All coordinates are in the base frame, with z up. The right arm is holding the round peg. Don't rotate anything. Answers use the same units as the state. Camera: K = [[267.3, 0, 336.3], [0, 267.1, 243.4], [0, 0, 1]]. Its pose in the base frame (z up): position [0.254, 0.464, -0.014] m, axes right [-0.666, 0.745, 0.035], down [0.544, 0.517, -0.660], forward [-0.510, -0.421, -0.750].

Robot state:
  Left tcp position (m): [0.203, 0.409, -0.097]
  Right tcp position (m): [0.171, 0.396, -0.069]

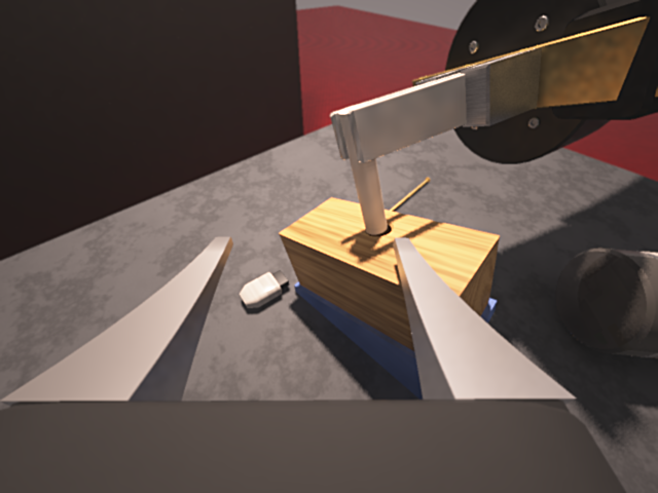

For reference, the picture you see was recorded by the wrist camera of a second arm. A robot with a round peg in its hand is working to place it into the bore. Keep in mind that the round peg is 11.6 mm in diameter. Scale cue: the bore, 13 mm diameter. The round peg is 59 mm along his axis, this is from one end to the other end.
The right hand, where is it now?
[0.171, 0.396, -0.069]
